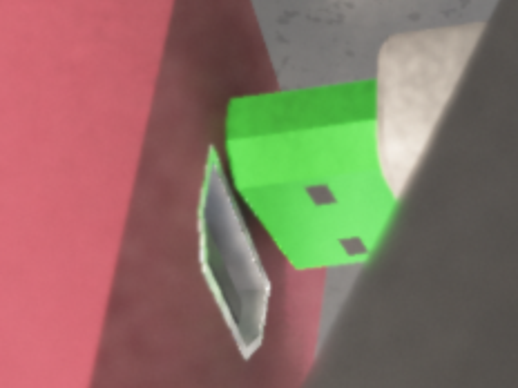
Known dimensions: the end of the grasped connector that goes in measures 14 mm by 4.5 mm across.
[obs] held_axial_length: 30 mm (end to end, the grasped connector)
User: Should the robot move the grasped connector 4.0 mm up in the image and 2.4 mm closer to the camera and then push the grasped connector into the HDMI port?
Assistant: No. That move goes the wrong way. Swing the grasped connector's tail end 8° down in the image and 5° farther from the camera, pivoting on its tip. Shift the grasped connector 4.0 mm down in the image and 2.4 mm closer to the camera. Then guide it straight in.
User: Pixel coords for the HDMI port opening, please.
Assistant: (233, 268)
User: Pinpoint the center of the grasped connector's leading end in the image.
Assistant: (267, 197)
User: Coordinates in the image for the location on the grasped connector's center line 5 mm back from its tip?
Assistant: (351, 185)
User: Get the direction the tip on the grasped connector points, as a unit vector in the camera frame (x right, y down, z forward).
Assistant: [-0.99, 0.14, 0.07]
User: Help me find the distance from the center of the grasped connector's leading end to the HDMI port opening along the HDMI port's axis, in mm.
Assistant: 1.2 mm
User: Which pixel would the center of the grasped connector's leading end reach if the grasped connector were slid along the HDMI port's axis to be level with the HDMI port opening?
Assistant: (246, 197)
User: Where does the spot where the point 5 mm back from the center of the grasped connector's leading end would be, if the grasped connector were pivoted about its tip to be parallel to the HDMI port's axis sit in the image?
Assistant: (353, 197)
